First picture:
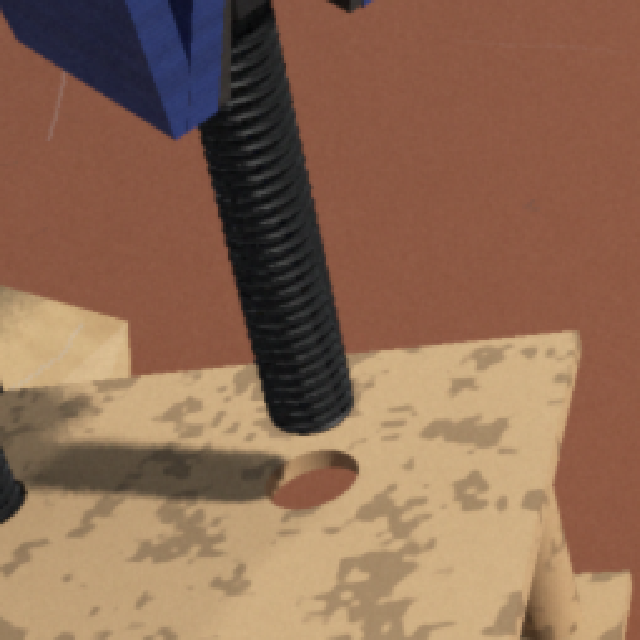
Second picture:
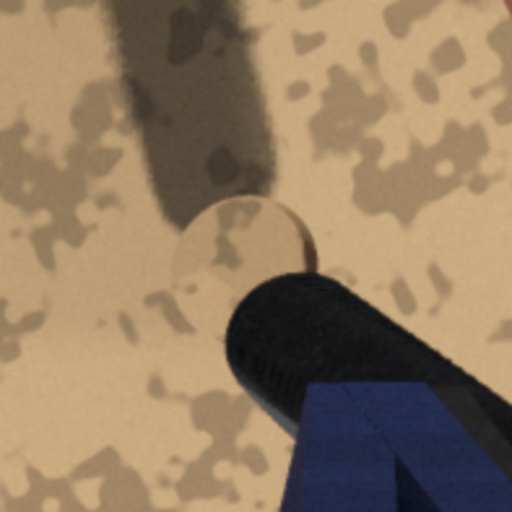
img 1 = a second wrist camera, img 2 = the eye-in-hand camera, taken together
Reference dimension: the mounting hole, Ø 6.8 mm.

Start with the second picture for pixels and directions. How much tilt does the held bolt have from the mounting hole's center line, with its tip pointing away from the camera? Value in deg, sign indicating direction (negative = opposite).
0
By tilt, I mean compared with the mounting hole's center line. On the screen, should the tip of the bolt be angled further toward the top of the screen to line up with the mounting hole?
No
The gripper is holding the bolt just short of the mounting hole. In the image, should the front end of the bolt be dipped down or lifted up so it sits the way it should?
down
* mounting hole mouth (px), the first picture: [311, 479]
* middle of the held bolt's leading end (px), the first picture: [311, 408]
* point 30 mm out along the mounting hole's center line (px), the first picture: [185, 86]
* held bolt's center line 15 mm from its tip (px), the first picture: [270, 224]
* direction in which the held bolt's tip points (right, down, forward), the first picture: [0.21, 0.69, 0.69]
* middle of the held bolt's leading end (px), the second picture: [291, 336]
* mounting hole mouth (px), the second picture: [244, 270]
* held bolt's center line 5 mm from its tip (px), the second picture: [327, 366]
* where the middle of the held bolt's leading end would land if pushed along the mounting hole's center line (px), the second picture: [240, 323]
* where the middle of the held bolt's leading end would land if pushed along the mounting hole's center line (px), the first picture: [336, 487]
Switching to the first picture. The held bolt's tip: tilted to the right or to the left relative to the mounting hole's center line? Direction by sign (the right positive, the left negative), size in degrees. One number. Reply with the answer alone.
-3
